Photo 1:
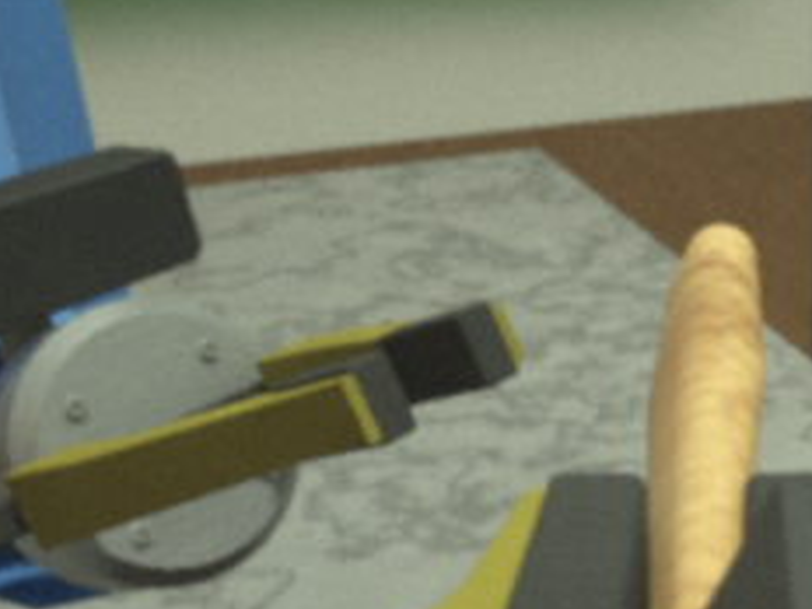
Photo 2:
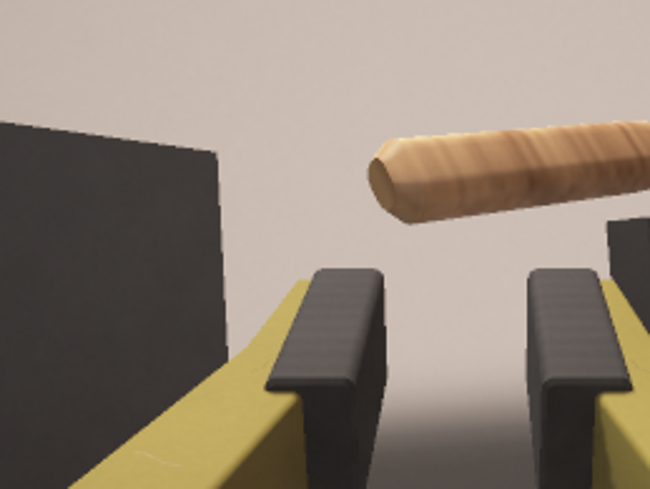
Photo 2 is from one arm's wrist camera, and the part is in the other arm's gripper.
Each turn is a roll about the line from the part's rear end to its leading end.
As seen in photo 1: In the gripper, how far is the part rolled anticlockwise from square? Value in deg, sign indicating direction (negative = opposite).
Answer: -28
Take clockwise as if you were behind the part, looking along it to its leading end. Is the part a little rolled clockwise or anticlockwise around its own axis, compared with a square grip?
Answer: clockwise
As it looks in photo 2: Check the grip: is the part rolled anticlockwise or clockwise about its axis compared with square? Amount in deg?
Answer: 28 deg anticlockwise
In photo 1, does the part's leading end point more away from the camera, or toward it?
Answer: away
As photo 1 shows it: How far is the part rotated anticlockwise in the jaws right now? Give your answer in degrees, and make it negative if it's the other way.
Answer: -28
